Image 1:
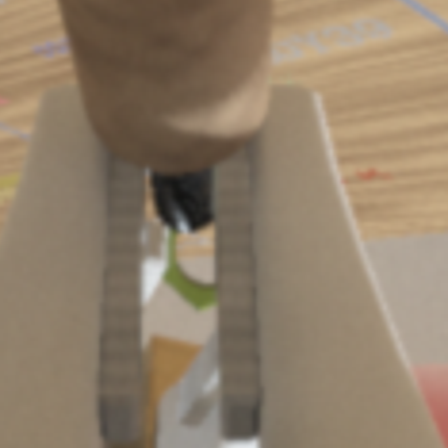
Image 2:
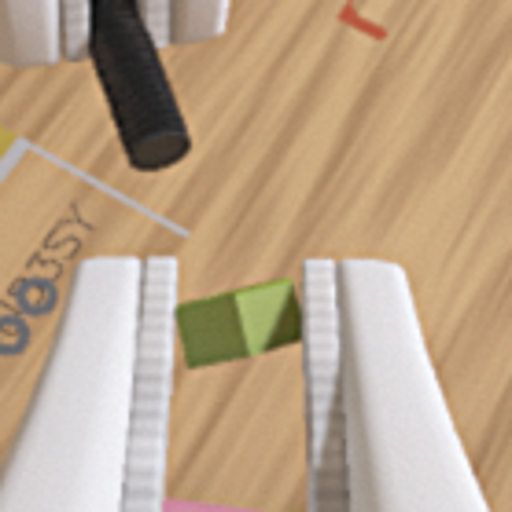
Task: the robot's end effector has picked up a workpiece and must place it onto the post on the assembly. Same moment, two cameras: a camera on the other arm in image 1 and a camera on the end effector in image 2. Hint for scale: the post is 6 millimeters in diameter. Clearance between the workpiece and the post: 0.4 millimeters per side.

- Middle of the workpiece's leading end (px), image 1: (208, 253)
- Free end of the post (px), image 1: (187, 202)
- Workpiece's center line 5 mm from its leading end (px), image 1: (209, 248)
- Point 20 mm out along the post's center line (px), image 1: (195, 276)
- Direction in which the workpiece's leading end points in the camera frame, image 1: [-0.03, -0.17, -0.99]
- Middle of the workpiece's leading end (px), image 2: (231, 291)
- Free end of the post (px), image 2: (161, 154)
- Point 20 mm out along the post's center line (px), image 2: (238, 362)
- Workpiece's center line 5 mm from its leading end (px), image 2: (245, 351)
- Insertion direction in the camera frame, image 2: [-0.35, -0.81, 0.48]
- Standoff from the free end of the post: 0.0139 m
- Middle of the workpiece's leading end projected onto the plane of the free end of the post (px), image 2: (177, 151)
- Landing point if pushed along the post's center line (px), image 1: (205, 199)

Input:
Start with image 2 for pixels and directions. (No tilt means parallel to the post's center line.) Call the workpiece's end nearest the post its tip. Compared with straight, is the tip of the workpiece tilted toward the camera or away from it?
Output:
The tip is tilted 23° toward the camera.

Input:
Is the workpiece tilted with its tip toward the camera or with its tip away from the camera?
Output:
It's tilted 23° with its tip toward the camera.

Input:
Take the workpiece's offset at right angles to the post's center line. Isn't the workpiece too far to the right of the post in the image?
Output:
Yes

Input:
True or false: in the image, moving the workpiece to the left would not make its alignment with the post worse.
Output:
True

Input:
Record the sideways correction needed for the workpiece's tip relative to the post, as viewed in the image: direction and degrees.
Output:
Left, 7°

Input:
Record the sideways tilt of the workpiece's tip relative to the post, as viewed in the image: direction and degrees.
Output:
Right, 7°

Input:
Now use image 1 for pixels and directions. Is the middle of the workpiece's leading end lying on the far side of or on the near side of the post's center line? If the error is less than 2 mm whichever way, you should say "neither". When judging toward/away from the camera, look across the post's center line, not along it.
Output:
neither
